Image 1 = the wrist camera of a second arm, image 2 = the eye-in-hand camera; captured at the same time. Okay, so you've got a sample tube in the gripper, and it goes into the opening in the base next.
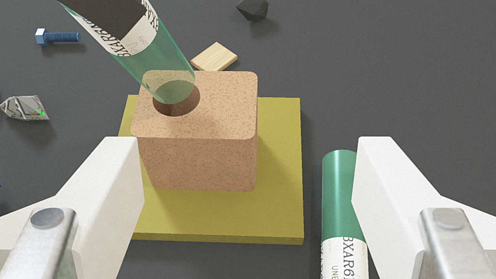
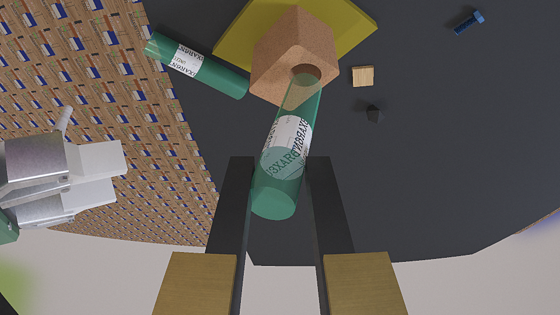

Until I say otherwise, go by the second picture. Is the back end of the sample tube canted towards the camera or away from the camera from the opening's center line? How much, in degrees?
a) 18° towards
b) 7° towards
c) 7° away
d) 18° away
a
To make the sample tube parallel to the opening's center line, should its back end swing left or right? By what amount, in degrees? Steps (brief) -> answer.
Leading end at (305, 87)
50 mm back along its center line: (294, 123)
If it were straight, that would be at (308, 140)
The difference has a component of 12.7 px left
At about 1.5 px/mm, that's 12.7 / 1.5 = 8.5 mm
Its back end leans asin(8.5 / 50) = 10° that way, so its leading end points right
Answer: 10° right
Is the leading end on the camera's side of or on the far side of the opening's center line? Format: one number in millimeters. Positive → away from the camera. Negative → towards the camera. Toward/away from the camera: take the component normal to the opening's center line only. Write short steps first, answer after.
The second picture: leading end at (305, 87), opening at (305, 75)
The first picture: leading end at (172, 82), opening at (176, 97)
Let g be the gap along the axis, d the offset away from the second picture's camera, and s the offset to the right in the second picture
s ≈ 0.0 mm
In the second picture it looks 9.1 mm out along the axis: 0.71 g + 0.71 d = 9.1
In the first picture it looks -0.1 mm across the axis (right is positive): 0.91 d - 0.42 s = -0.1
Solving: g = 12.9 mm, d = -0.1 mm
Answer: -0.1
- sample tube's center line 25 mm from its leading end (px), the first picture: (156, 62)
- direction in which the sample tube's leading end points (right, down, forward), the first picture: [0.15, 0.26, 0.95]
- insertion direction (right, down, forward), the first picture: [0.02, 0.57, 0.82]
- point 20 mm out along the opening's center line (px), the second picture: (306, 93)
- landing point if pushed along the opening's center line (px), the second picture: (305, 75)
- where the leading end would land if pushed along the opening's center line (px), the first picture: (176, 97)
